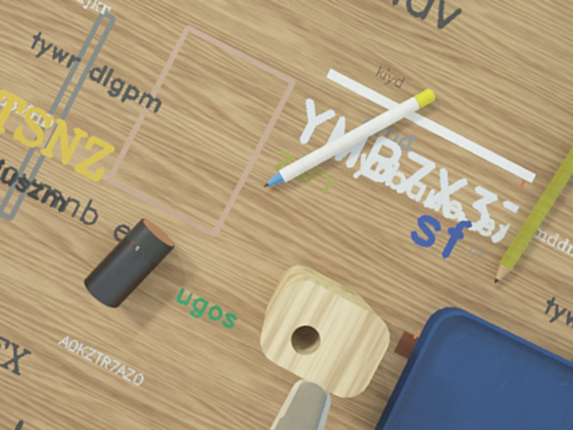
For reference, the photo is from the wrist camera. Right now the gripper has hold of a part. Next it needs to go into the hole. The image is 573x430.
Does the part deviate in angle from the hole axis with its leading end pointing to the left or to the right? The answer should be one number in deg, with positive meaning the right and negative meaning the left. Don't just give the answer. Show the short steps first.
Leading end at (310, 397)
20 mm back along its center line: (300, 422)
If it were straight, that would be at (314, 423)
The difference has a component of 13.1 px to the left
At about 3.33 px/mm, that's 13.1 / 3.33 = 3.9 mm
Its rear end leans asin(3.9 / 20) = 11° that way, so its leading end points to the right
Answer: 11
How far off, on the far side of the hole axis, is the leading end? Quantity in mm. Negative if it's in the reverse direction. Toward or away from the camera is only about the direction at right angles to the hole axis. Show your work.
Leading end at (310, 397), hole at (305, 340)
Gap along the axis ≈ 65.6 mm
Pushed straight in, it lands at (303, 345)
Its miss has a component of 4.4 px further from the camera
Scale that way ≈ 2.08 px/mm
Offset = 4.4 / 2.08 = 2.1 mm
Answer: 2.1
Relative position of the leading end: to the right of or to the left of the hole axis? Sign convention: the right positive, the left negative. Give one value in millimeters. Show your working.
Leading end at (310, 397), hole at (305, 340)
Gap along the axis ≈ 65.6 mm
Pushed straight in, it lands at (303, 345)
Its miss has a component of 2.6 px to the left
Scale that way ≈ 2.08 px/mm
Offset = 2.6 / 2.08 = 1.2 mm
Answer: -1.2
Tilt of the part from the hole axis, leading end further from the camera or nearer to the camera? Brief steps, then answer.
Leading end at (310, 397)
20 mm back along its center line: (300, 422)
If it were straight, that would be at (314, 423)
The difference has a component of 2.4 px nearer to the camera
At about 3.33 px/mm, that's 2.4 / 3.33 = 0.7 mm
Its rear end leans asin(0.7 / 20) = 2° that way, so its leading end points further from the camera
Answer: further
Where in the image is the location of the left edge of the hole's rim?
(290, 342)
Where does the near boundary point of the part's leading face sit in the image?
(308, 379)
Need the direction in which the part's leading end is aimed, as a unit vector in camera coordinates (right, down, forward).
[0.20, 0.01, 0.98]
